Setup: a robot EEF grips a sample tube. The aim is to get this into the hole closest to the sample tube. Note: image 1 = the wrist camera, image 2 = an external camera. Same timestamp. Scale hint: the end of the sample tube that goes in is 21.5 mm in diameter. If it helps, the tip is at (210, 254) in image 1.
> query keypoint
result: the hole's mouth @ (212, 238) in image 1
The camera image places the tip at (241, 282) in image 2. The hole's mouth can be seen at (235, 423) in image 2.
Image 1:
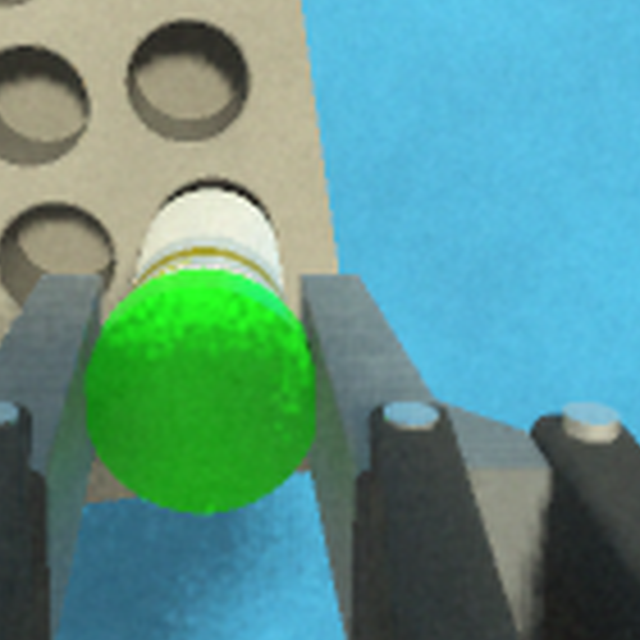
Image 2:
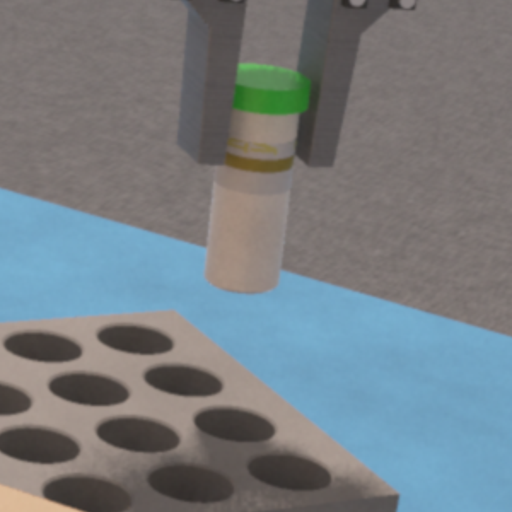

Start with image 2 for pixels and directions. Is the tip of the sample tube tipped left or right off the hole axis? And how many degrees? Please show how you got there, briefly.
Tip at (241, 282)
50 mm back along its center line: (260, 112)
If it were straight, that would be at (266, 114)
The difference has a component of 6.2 px left
At about 3.62 px/mm, that's 6.2 / 3.62 = 1.7 mm
Its back end leans asin(1.7 / 50) = 2° that way, so its tip points right
Answer: 2° right
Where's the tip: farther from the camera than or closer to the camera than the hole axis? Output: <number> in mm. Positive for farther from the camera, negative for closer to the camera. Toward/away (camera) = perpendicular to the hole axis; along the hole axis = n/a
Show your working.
Image 2: tip at (241, 282), hole at (235, 423)
Image 1: tip at (210, 254), hole at (212, 238)
Let g be the gap along the axis, d the offset away from image 2's camera, and s the offset to the right in image 2
s ≈ -4.4 mm
In image 2 it looks 40.0 mm out along the axis: 0.92 g + 0.4 d = 40.0
In image 1 it looks 2.4 mm out along the axis: 0.28 g - 0.86 d + 0.42 s = 2.4
Solving: g = 40.0 mm, d = 8.1 mm
Answer: 8.1
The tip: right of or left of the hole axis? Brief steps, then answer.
Tip at (241, 282), hole at (235, 423)
Gap along the axis ≈ 40.2 mm
Pushed straight in, it lands at (221, 410)
Its miss has a component of 15.2 px left
Scale that way ≈ 3.45 px/mm
Offset = 15.2 / 3.45 = 4.4 mm
Answer: left
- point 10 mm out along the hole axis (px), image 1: (213, 253)
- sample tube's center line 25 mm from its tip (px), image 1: (207, 301)
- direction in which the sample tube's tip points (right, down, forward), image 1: [0.03, -0.14, 0.99]
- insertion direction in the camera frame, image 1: [0.00, -0.17, 0.99]
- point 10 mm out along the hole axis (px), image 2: (239, 391)
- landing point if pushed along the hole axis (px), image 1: (208, 193)
